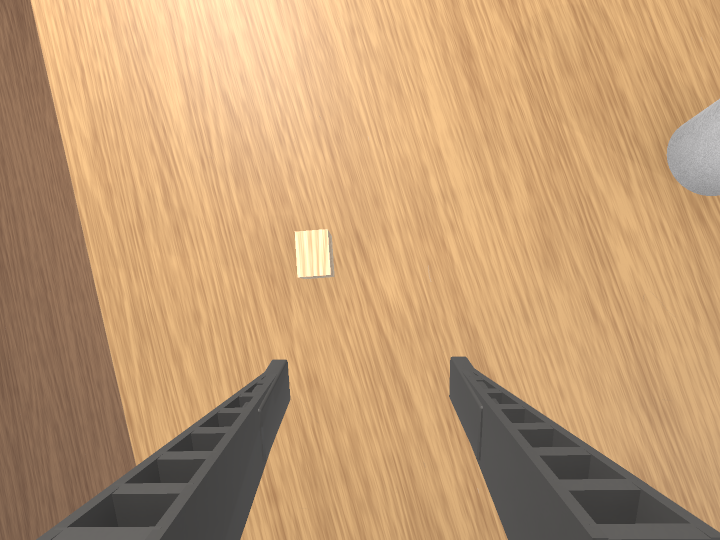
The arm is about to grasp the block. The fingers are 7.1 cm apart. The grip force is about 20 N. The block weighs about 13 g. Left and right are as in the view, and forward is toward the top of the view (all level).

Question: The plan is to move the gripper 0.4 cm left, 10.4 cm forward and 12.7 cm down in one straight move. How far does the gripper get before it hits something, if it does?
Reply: About 9.8 cm

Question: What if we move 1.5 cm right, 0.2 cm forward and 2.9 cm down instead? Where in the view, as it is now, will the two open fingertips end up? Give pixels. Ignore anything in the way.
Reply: (331, 361) and (463, 359)

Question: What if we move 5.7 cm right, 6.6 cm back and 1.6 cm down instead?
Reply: (415, 512) and (566, 511)

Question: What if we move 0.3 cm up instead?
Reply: (287, 382) and (451, 379)

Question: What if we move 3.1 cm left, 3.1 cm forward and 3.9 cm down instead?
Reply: (254, 306) and (376, 303)

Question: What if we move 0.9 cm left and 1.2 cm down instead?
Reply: (276, 372) and (423, 370)

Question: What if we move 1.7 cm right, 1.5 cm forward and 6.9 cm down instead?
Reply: (340, 329) and (447, 327)

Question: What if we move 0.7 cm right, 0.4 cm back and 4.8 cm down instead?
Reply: (320, 364) and (439, 362)

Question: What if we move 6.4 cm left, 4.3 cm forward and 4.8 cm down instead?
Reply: (206, 286) and (321, 283)
